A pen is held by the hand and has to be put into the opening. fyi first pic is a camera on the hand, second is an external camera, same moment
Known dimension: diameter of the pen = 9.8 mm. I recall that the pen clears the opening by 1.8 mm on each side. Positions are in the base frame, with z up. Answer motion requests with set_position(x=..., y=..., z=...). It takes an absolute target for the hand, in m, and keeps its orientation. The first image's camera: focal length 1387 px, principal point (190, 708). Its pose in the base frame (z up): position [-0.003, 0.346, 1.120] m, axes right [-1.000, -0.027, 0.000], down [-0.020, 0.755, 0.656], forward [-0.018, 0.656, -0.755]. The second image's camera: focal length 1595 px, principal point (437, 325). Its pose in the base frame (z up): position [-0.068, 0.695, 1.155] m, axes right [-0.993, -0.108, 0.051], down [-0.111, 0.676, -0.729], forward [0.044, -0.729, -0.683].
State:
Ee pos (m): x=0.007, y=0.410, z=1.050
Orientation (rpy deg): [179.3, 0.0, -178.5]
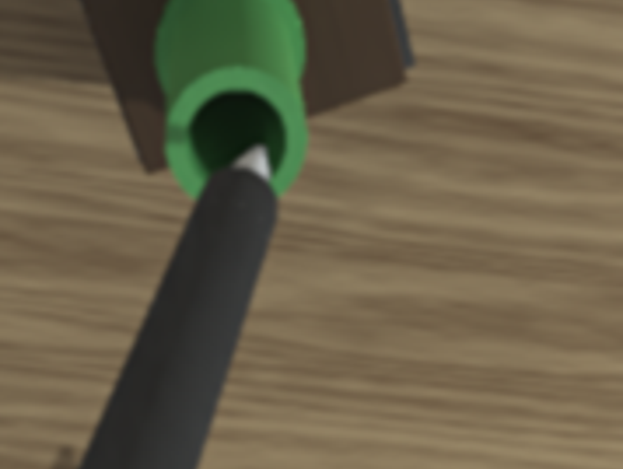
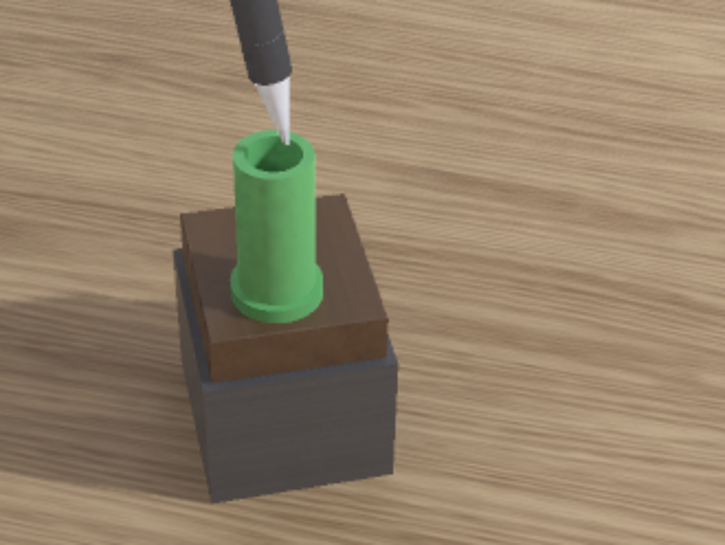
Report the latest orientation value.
[179.3, 0.0, -178.5]

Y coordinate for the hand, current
0.410

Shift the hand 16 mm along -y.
set_position(x=0.007, y=0.394, z=1.050)
